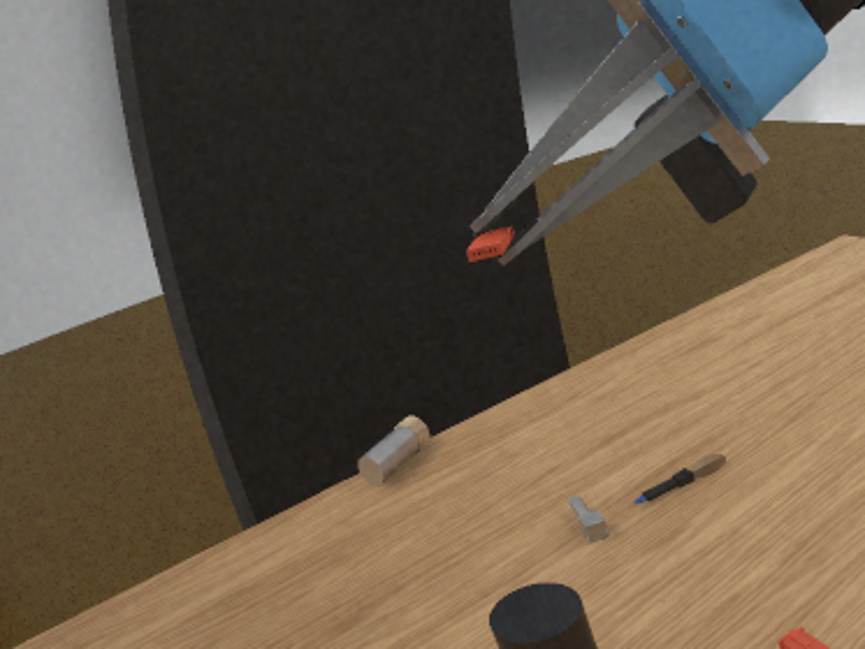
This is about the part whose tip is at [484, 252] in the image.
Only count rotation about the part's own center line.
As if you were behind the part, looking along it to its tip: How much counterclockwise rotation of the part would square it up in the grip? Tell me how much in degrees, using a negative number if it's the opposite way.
-27
